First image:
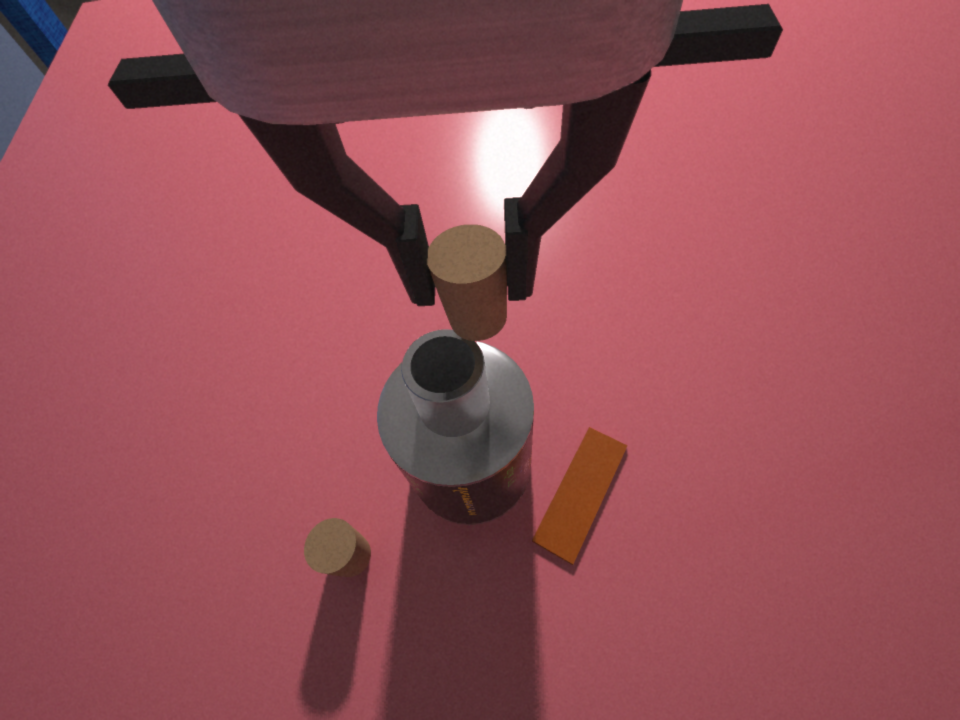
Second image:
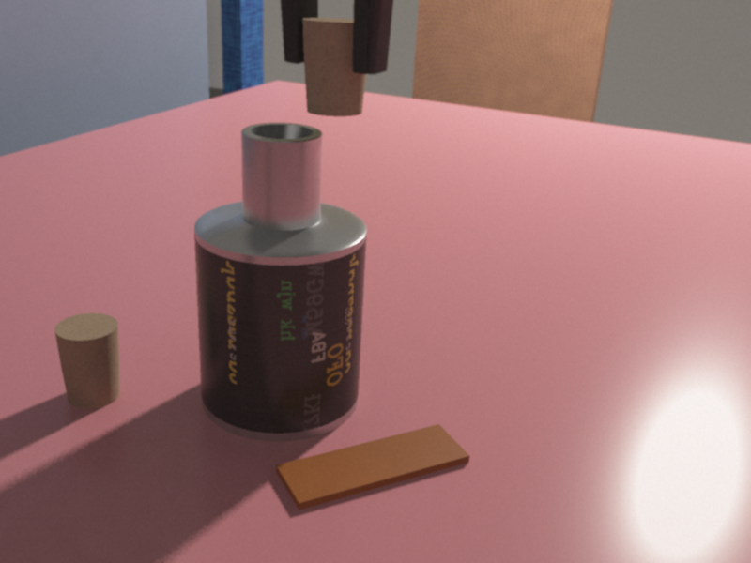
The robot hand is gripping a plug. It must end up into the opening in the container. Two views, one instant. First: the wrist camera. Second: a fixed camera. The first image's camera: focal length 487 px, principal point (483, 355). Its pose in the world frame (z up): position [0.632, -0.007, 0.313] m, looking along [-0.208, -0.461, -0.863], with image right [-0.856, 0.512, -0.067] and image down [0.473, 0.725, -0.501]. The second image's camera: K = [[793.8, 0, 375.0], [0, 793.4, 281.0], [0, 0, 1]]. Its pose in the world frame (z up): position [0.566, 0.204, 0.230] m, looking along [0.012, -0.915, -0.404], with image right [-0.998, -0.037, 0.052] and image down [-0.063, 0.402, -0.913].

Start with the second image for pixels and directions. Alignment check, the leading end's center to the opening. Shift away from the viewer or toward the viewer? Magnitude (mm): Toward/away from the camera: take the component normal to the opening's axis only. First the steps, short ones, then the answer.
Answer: The second image: leading end at (334, 111), opening at (282, 131)
The first image: leading end at (478, 317), opening at (442, 363)
Let g be the gap along the axis, d the offset away from the second image's camera, and s the offset to the right in the second image
s ≈ 19.9 mm
In the second image it looks 7.9 mm out along the axis: 0.97 g + 0.23 d - 0.01 s = 7.9
In the first image it looks 12.9 mm out along the axis: 0.51 g + 0.81 d + 0.31 s = 12.9
Solving: g = 7.5 mm, d = 3.6 mm
Answer: 3.6 mm toward
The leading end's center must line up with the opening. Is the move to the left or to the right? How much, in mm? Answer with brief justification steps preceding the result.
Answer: Leading end at (334, 111), opening at (282, 131)
Gap along the axis ≈ 7.4 mm
Pushed straight in, it lands at (334, 130)
Its miss has a component of 51.9 px to the right
Scale that way ≈ 2.6 px/mm
Offset = 51.9 / 2.6 = 20.0 mm
Answer: 20.0 mm left
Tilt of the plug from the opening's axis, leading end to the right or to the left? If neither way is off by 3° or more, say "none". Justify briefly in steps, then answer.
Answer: Leading end at (334, 111)
30 mm back along its center line: (336, 30)
If it were straight, that would be at (337, 30)
The difference has a component of 0.7 px to the left
At about 2.7 px/mm, that's 0.7 / 2.7 = 0.3 mm
Its top leans asin(0.3 / 30) = 1° that way, so its leading end points to the right
Answer: none
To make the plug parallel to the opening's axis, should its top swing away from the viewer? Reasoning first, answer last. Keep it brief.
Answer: If it were straight, the plug would be seen about 78° from end-on
It's seen about 81° from end-on
Its top leans 81 - 78 = 3° away from the viewer, so its leading end points toward the viewer
Answer: no
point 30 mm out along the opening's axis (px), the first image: (429, 317)
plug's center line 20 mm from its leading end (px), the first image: (471, 281)
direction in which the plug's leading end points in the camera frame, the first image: [0.10, 0.53, 0.84]
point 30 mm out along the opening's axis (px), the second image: (282, 50)
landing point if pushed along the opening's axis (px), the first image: (479, 328)
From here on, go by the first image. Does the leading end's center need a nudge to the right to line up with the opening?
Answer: no
